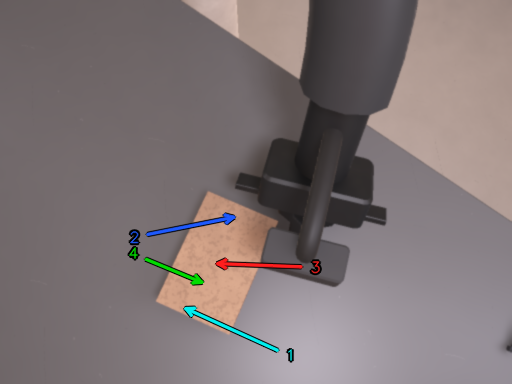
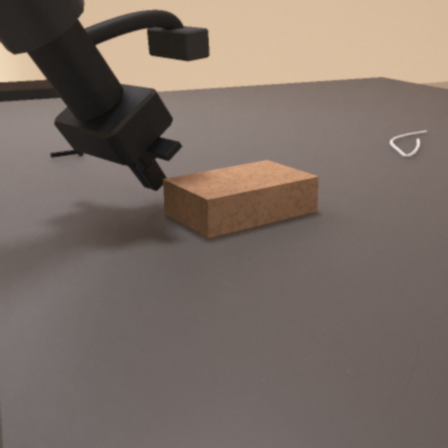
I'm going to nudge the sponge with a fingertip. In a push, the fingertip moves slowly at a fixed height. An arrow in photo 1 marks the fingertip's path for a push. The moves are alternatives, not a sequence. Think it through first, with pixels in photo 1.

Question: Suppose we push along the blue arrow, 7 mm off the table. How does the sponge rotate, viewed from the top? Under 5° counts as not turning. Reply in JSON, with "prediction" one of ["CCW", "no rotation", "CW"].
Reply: Center of mass: (219, 261)
Path: (147, 234) to (233, 217)
Looking along the push, its line passes 40 mm left of the center of mass.
Pushing on the left turns it clockwise.
Answer: {"prediction": "CW"}

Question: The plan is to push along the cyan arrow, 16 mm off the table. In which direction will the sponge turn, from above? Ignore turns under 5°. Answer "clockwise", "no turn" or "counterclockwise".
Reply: Center of mass: (219, 261)
Path: (277, 350) to (185, 308)
Looking along the push, its line passes 50 mm left of the center of mass.
Pushing on the left turns it clockwise.
Answer: clockwise
